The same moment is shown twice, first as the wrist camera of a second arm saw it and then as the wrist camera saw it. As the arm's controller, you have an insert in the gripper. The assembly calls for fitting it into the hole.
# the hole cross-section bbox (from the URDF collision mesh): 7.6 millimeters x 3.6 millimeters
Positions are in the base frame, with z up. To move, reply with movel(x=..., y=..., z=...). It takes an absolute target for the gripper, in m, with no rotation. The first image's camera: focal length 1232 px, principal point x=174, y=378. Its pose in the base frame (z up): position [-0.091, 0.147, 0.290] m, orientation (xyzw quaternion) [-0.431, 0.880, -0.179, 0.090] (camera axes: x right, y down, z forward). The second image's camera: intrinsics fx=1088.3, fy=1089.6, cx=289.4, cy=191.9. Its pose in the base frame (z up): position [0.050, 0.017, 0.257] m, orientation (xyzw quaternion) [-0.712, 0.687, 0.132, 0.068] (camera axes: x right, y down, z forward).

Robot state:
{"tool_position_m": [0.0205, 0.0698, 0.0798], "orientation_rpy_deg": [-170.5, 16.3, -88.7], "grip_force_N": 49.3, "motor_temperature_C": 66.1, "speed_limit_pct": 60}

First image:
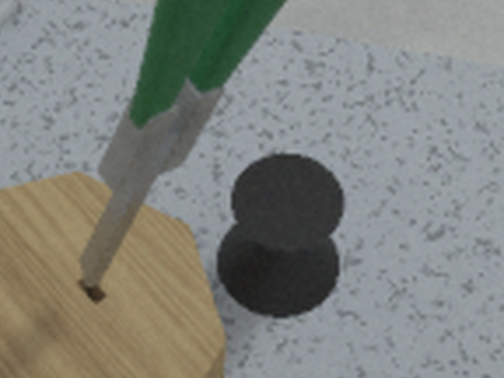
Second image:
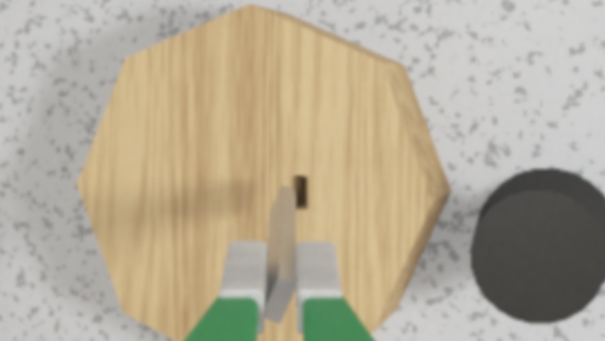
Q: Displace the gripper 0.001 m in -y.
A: movel(x=0.0205, y=0.0688, z=0.0798)
